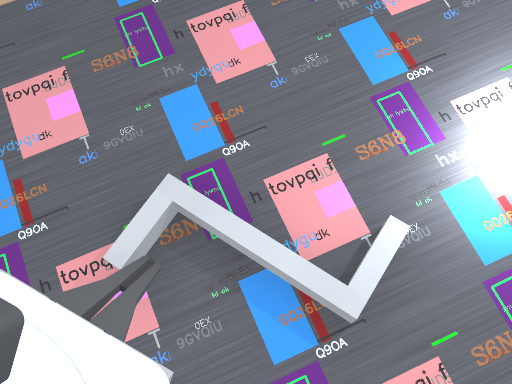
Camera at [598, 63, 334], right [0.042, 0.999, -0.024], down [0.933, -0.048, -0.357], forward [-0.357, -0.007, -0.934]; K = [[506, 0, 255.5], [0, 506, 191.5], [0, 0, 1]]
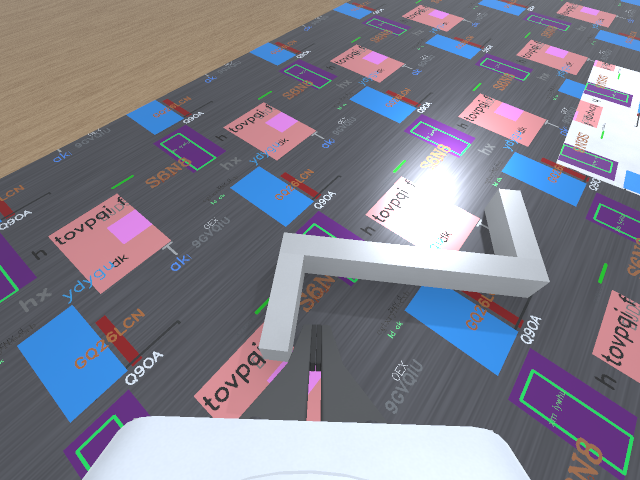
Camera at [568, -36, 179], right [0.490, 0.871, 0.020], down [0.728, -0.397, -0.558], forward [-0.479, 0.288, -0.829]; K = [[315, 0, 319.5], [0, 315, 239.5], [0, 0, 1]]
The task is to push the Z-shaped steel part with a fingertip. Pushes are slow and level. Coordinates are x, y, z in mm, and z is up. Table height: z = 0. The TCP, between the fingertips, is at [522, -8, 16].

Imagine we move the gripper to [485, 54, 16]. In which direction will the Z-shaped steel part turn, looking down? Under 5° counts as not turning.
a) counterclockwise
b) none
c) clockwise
c

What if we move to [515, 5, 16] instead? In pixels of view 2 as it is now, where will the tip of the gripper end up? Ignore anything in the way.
[331, 307]

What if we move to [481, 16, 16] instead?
[319, 251]

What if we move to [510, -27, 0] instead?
[275, 335]

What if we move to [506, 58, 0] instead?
[394, 266]

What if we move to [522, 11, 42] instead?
[352, 290]

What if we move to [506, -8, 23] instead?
[302, 298]
